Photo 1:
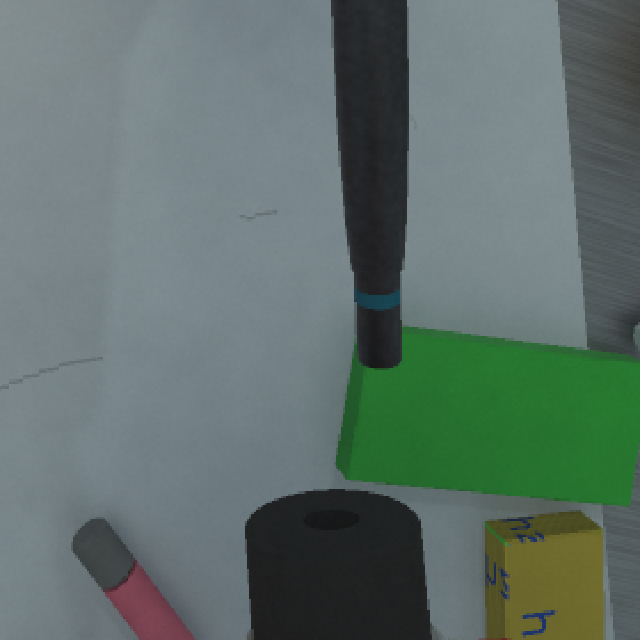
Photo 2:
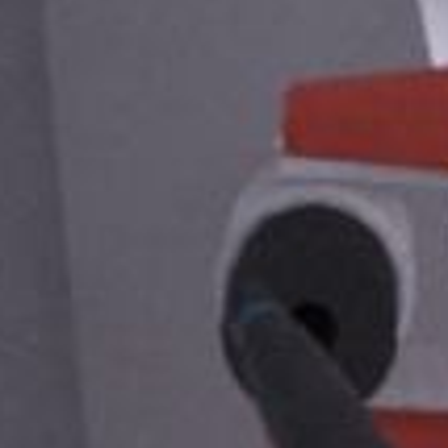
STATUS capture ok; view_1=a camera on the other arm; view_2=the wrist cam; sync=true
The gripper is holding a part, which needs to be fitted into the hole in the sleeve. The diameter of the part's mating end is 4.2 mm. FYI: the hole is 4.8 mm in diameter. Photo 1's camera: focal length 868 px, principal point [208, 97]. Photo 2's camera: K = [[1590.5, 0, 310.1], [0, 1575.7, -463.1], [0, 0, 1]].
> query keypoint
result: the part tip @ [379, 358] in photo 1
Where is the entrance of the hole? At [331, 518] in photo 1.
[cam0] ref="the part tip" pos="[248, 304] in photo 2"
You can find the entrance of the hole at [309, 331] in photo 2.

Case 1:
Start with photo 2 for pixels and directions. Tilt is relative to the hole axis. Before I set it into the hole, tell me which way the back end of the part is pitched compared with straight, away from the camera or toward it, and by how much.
Toward the camera by 3°

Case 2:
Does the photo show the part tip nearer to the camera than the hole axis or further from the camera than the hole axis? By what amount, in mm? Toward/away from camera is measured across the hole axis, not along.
Nearer, 5 mm

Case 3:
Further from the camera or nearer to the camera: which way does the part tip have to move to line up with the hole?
Further

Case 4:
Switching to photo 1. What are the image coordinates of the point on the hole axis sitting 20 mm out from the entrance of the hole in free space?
[310, 284]

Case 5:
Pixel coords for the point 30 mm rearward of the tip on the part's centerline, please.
[370, 37]

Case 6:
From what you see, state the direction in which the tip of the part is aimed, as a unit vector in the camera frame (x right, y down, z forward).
[0.06, 0.98, 0.18]

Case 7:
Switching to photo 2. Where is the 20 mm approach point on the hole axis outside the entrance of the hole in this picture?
[296, 435]

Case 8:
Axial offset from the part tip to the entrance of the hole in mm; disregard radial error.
12 mm

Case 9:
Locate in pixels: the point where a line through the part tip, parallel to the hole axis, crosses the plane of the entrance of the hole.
[260, 253]

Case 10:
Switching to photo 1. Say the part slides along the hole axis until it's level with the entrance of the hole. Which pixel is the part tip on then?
[392, 495]

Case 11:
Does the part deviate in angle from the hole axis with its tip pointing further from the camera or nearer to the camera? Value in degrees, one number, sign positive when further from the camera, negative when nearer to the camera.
16
